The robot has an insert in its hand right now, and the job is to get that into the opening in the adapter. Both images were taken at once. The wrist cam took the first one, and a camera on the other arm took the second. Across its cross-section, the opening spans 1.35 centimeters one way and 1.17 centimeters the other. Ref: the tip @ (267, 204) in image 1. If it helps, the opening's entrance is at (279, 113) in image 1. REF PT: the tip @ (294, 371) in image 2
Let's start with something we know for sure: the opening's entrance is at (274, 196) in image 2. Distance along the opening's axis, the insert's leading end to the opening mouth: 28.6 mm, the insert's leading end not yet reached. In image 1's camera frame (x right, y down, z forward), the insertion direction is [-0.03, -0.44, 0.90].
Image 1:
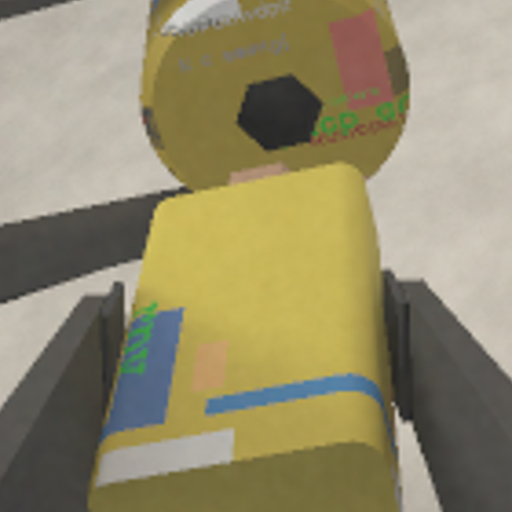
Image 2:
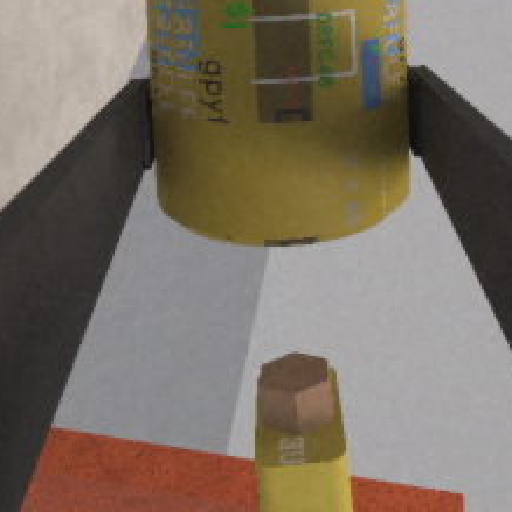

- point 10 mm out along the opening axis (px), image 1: (282, 144)
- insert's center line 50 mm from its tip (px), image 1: (249, 463)
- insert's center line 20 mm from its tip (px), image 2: (306, 492)
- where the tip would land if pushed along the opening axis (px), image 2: (286, 201)
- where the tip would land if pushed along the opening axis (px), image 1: (260, 105)
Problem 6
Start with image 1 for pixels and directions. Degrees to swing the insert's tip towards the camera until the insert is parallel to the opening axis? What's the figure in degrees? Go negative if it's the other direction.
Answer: 2
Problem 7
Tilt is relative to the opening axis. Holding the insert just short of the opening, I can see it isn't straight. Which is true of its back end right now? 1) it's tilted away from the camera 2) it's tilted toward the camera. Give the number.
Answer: 2
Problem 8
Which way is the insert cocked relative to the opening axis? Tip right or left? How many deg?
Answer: right, 4 degrees
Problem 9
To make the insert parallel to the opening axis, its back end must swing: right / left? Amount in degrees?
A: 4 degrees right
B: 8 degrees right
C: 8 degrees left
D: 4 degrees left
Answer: A
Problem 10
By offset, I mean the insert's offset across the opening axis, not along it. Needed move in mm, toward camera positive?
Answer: -2 mm
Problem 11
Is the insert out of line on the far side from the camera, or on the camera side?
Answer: On the camera side, 2 mm.
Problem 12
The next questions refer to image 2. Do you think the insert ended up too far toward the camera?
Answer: Yes
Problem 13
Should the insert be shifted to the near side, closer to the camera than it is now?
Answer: No
